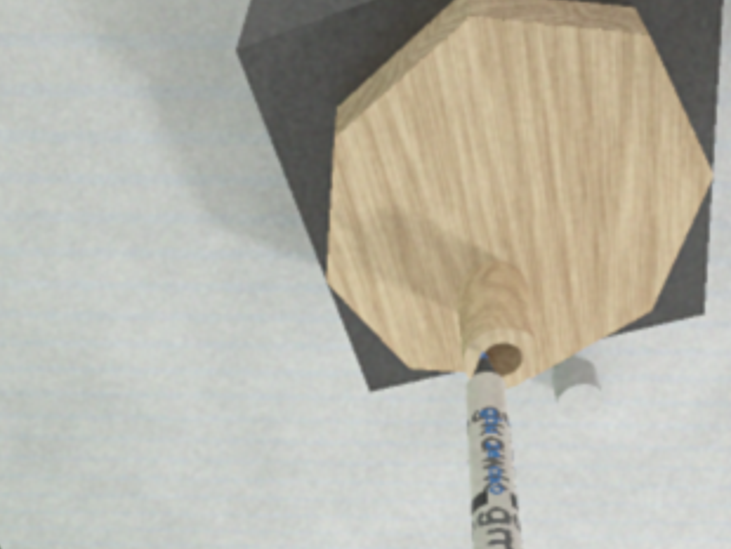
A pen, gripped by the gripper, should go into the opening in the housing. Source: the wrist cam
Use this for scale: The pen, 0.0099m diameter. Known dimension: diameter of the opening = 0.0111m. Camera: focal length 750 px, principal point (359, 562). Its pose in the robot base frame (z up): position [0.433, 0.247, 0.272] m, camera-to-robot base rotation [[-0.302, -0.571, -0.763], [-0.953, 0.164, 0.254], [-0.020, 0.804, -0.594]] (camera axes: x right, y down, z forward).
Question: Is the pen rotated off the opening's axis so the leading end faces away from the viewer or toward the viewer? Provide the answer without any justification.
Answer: away
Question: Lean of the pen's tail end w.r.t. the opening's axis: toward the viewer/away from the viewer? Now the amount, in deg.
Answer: 4.9 degrees toward
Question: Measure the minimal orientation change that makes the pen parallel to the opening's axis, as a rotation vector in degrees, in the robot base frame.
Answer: [1, -5, 0]
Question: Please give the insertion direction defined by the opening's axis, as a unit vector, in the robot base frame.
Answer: [0.00, 0.00, -1.00]
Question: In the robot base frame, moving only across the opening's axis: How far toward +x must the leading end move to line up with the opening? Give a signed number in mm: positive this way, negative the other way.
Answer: -4.2
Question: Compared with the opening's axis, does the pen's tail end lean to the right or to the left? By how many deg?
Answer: 1.4 degrees left
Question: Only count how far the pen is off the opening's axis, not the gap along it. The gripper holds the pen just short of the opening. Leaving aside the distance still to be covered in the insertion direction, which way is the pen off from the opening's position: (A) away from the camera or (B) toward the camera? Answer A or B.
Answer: B
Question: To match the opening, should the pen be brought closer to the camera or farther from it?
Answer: Farther
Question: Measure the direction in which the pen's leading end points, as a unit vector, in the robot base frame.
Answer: [-0.09, -0.02, -1.00]
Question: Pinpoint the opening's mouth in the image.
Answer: (501, 360)
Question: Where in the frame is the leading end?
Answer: (482, 353)
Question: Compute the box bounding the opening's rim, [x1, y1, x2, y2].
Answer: [480, 342, 522, 376]
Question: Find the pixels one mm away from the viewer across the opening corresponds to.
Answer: 3.0
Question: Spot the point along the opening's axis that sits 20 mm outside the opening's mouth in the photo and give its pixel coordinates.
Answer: (508, 412)
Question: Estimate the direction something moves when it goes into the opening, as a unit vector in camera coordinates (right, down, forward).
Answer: [0.02, -0.80, 0.59]
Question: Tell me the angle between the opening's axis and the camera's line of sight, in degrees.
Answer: 39.3
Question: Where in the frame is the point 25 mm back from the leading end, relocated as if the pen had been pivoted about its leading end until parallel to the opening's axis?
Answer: (491, 419)
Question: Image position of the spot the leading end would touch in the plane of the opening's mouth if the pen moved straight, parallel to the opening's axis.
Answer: (482, 351)
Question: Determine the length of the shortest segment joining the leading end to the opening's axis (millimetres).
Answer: 5.9
